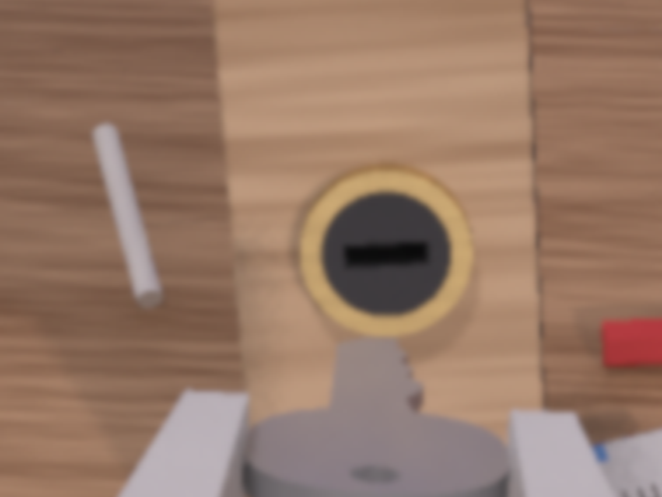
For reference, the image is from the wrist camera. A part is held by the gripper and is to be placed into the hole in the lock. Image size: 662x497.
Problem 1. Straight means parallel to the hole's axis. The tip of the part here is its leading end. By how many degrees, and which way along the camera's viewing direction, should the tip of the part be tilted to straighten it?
3° toward the camera

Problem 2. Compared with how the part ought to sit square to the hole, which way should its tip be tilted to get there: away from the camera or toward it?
Toward it

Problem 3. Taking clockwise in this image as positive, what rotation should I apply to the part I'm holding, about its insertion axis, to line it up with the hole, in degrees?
-7°

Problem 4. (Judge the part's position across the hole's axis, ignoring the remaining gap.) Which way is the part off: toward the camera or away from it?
Toward the camera, 1.0 mm.
